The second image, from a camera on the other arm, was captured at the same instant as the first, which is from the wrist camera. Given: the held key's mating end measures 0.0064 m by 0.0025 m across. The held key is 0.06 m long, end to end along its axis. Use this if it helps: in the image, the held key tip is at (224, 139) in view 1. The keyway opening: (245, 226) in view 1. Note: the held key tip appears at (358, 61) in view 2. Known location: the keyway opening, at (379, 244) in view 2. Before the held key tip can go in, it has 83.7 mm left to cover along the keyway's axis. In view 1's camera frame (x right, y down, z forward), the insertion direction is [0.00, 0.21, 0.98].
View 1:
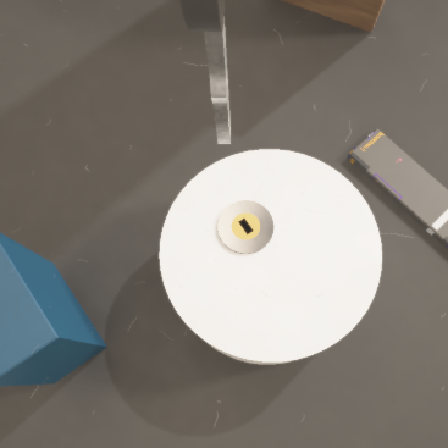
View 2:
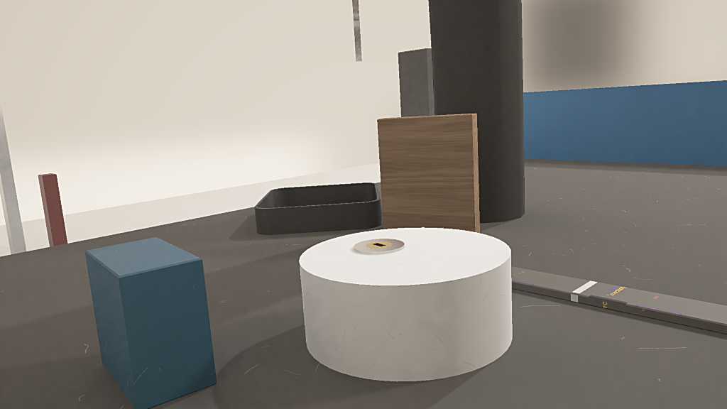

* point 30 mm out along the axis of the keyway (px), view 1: (245, 194)
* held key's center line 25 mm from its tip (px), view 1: (215, 34)
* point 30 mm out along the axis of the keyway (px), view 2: (375, 182)
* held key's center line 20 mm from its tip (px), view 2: (355, 11)
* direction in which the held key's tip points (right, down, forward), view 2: [0.06, 0.98, 0.17]
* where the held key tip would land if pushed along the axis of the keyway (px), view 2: (370, 253)
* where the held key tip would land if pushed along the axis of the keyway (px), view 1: (235, 259)
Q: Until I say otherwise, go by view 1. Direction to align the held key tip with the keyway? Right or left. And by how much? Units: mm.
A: right, 5.1 mm
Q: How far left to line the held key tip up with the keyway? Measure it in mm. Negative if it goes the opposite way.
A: -5.1
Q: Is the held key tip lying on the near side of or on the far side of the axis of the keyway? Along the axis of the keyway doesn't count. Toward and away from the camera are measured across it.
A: near side
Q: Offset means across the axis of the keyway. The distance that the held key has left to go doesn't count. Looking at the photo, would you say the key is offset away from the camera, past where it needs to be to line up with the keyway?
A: No
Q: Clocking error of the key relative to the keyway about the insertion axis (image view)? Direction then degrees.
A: CW 34 deg
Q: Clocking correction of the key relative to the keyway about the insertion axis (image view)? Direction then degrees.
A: CCW 34 deg
